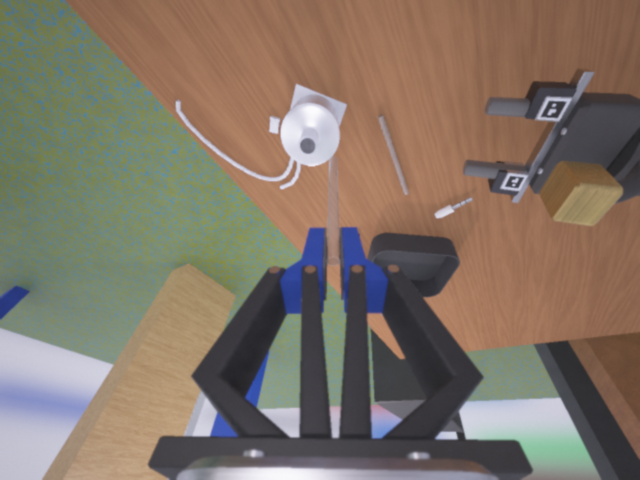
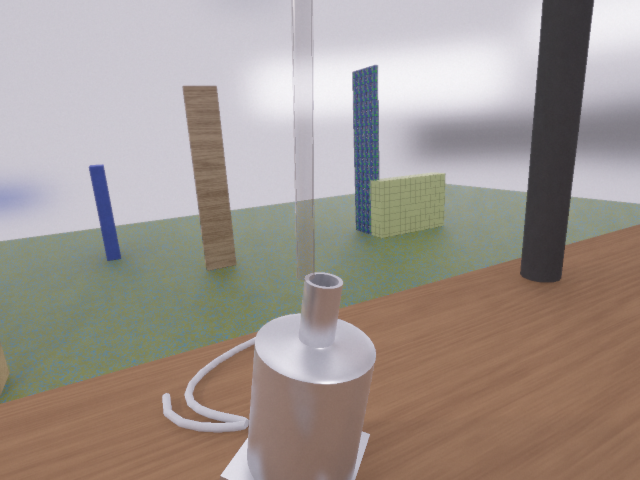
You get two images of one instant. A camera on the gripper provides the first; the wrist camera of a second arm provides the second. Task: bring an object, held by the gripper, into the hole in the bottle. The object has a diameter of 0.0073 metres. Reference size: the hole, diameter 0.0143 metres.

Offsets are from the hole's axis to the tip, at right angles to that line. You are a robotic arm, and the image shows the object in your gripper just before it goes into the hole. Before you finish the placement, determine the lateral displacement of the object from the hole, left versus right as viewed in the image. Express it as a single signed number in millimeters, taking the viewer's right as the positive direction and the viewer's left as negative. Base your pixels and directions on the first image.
+24.3 mm
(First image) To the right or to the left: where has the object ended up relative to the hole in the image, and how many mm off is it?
To the right, 24.3 mm
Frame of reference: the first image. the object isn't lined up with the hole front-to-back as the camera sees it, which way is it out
back, away from the camera
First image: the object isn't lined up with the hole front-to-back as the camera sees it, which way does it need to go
forward, toward the camera
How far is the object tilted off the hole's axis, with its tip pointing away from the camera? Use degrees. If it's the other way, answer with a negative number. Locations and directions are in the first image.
-7
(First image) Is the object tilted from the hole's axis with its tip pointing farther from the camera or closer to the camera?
Closer
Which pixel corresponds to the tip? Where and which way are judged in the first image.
[333, 159]
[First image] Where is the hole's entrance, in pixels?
[307, 146]
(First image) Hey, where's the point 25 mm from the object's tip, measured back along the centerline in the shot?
[333, 172]
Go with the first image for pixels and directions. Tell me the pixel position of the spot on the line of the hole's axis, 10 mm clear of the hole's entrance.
[306, 149]
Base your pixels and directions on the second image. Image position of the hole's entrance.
[323, 280]
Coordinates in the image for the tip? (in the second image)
[305, 277]
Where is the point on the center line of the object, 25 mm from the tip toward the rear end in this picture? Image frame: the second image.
[304, 216]
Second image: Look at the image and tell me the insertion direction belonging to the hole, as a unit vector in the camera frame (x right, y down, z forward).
[-0.11, 0.94, 0.32]
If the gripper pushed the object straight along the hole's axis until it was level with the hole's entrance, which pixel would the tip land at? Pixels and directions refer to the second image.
[302, 300]
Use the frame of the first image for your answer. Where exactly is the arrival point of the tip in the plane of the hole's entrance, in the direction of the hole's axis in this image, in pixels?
[333, 155]
